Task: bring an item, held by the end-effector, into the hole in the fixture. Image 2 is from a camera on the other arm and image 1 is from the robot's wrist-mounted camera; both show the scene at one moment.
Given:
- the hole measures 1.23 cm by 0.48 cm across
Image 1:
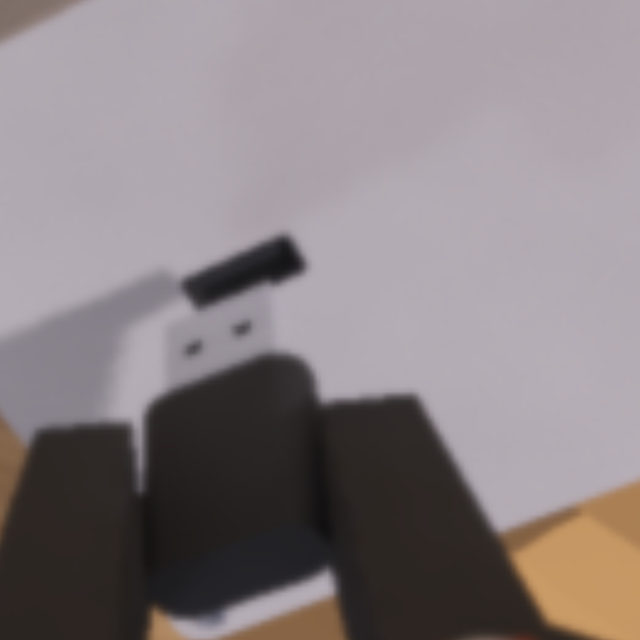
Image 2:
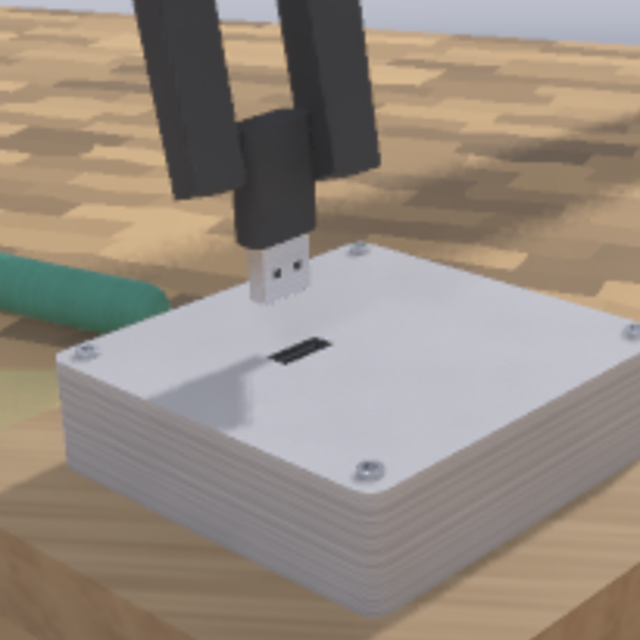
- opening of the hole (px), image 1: [243, 275]
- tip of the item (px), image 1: [226, 317]
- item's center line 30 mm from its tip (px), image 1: [235, 534]
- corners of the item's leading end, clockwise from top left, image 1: [163, 324], [270, 280], [289, 311], [183, 354]
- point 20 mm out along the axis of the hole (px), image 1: [255, 396]
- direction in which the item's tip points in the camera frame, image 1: [-0.02, -0.71, 0.70]
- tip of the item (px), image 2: [281, 294]
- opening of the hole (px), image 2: [300, 350]
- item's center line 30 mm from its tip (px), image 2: [271, 144]
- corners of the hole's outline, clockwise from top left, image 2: [268, 357], [314, 337], [331, 344], [285, 363]
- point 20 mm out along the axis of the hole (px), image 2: [295, 252]
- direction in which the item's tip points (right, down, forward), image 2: [0.02, 0.92, 0.39]
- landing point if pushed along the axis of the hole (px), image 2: [284, 347]
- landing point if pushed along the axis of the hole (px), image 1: [221, 254]

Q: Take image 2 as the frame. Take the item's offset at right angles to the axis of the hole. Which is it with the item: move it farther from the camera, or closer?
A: Move it closer to the camera, 2.1 mm.

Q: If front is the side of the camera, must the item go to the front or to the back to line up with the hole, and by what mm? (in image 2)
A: To the front, 2.1 mm.

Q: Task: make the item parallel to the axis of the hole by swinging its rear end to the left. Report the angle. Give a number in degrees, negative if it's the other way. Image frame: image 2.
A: -1

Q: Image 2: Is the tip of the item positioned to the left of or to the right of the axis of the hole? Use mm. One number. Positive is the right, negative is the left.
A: -3.1

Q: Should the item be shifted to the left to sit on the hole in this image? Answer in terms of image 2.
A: No

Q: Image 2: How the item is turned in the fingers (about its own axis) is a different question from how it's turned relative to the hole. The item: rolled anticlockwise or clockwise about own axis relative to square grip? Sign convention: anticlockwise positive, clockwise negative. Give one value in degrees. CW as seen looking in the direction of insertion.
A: +23

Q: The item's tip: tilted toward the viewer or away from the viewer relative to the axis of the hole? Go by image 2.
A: away
